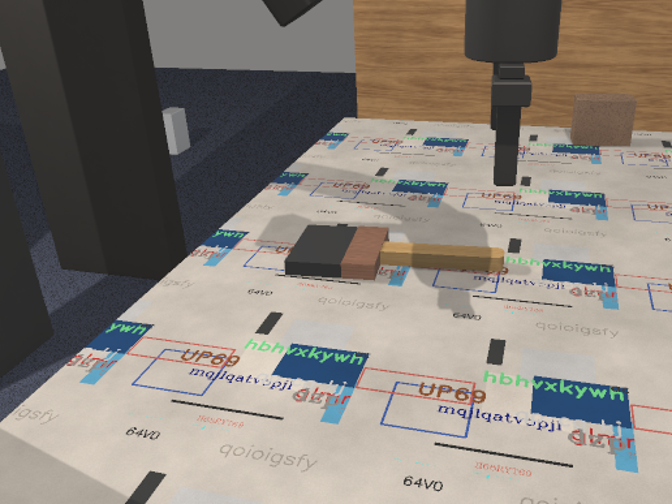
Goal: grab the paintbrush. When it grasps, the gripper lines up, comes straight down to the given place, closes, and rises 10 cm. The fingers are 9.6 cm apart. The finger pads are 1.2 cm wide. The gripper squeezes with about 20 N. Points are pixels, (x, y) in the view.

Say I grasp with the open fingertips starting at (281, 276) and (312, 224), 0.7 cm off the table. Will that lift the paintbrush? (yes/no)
yes
